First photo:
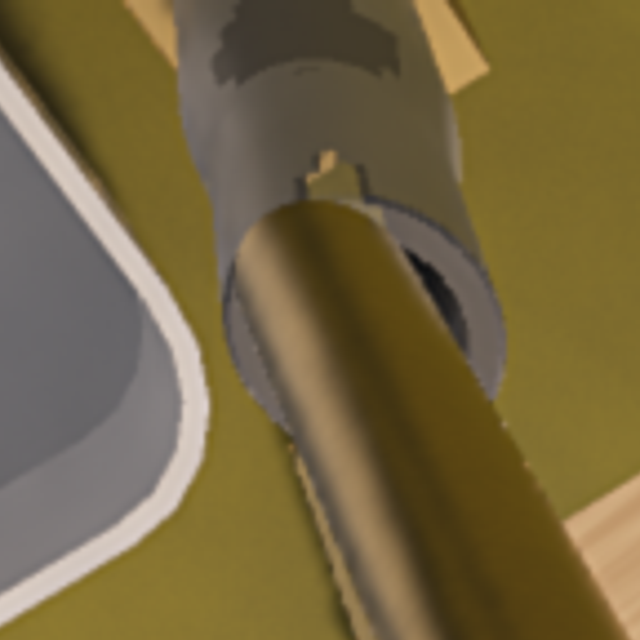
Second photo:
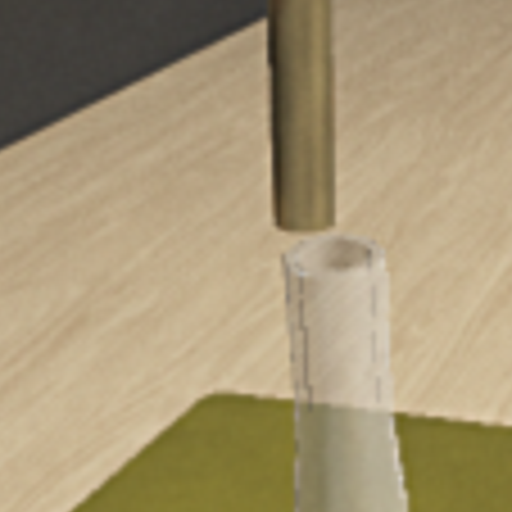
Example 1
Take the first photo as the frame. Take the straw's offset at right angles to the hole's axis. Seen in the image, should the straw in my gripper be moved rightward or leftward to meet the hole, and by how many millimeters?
Rightward, 2 mm

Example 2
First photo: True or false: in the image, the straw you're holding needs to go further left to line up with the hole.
False

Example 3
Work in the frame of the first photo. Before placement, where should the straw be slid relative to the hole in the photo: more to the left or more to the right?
It should be slid more to the right.

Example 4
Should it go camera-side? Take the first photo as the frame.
No.

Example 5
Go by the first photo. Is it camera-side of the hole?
Yes.

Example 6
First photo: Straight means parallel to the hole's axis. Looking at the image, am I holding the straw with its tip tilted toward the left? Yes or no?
Yes

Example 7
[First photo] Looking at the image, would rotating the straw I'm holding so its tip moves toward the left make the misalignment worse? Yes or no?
Yes

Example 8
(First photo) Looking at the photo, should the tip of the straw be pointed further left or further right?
It should be pointed further right.
